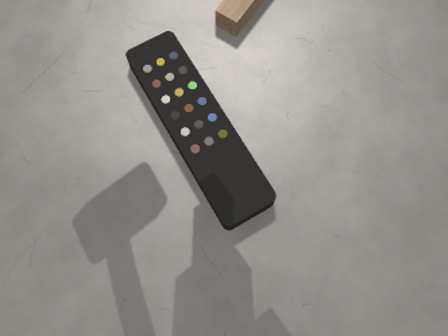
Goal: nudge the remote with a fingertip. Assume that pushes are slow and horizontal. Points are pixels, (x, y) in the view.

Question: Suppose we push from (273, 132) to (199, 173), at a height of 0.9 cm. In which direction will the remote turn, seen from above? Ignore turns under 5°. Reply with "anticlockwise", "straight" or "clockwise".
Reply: clockwise
